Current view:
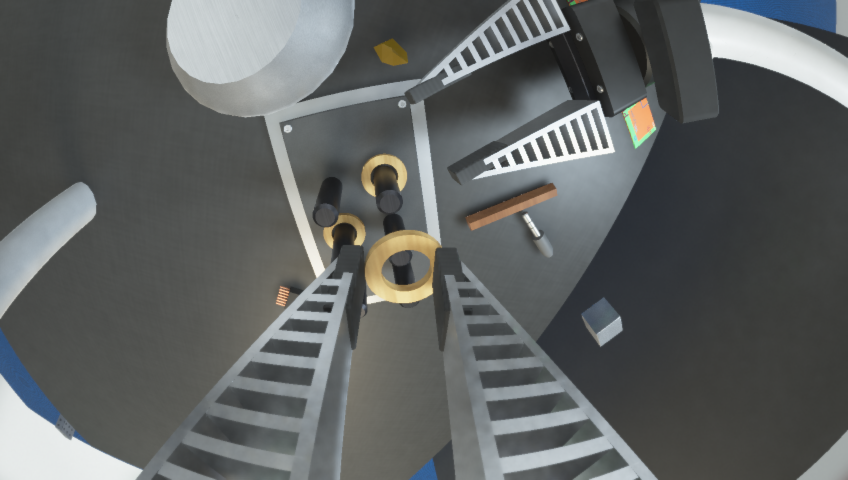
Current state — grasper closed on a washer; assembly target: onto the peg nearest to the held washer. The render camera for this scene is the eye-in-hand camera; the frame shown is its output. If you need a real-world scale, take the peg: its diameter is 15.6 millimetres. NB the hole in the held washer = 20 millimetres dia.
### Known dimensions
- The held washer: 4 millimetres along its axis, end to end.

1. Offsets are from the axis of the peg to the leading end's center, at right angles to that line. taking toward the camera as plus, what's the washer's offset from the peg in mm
+1 mm
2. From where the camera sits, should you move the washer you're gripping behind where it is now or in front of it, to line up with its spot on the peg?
Behind
